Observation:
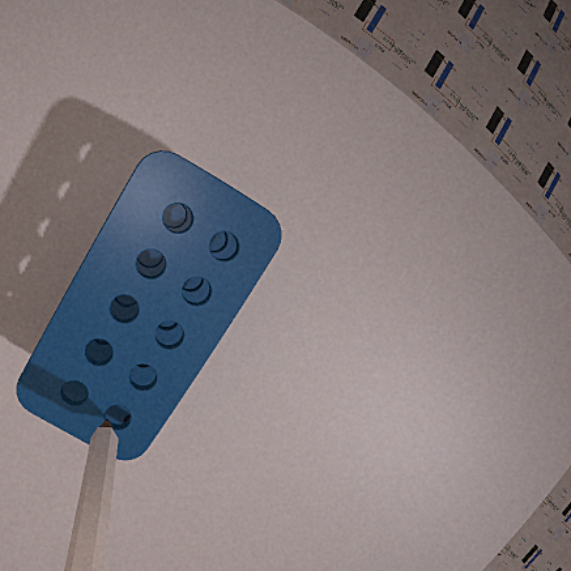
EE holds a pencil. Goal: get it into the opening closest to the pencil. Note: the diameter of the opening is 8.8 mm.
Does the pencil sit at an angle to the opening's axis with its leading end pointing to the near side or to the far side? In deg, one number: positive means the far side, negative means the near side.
-3
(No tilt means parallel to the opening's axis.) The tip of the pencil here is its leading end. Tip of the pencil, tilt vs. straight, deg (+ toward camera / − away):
3°
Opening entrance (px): (117, 417)
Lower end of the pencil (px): (107, 420)
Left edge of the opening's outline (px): (103, 415)
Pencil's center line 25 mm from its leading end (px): (101, 459)
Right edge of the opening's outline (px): (130, 419)
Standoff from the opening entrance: 1 mm
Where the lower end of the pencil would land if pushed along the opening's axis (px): (107, 418)
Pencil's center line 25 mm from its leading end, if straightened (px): (101, 454)
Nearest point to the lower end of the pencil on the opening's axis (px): (117, 419)
